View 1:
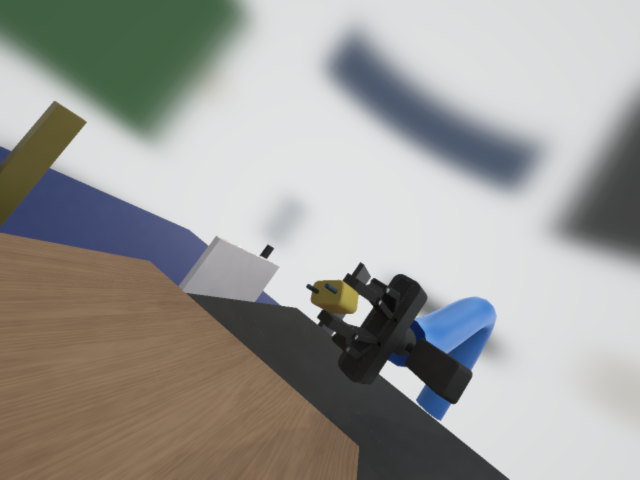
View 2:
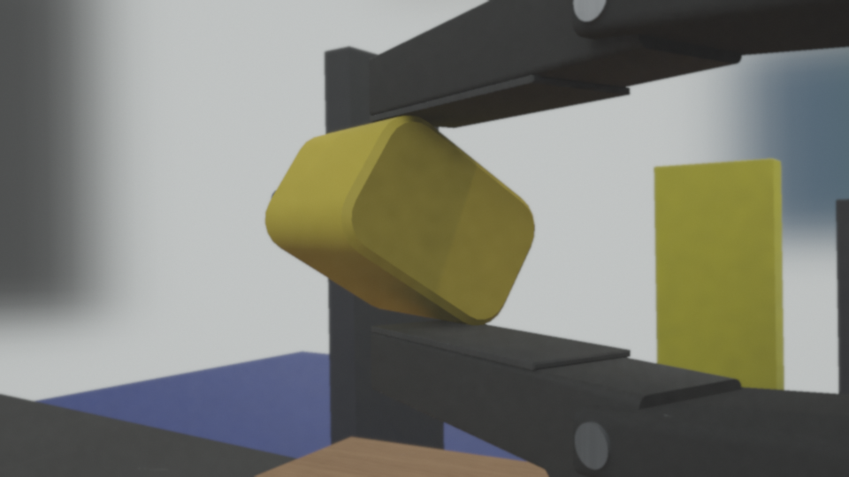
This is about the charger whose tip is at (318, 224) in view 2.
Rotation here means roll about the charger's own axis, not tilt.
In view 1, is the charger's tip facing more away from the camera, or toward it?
toward
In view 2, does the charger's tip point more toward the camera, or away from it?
away
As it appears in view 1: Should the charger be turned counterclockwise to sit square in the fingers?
no
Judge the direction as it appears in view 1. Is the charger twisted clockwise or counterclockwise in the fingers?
counterclockwise
